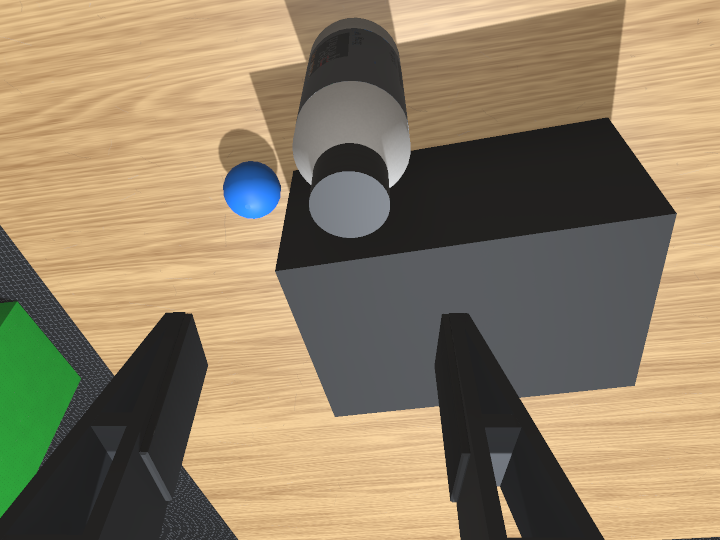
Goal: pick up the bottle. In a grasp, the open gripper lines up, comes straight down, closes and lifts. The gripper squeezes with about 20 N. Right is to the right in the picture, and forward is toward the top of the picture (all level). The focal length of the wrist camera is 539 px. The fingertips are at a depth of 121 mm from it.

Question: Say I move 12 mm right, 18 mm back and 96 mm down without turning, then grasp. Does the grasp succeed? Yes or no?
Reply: Yes
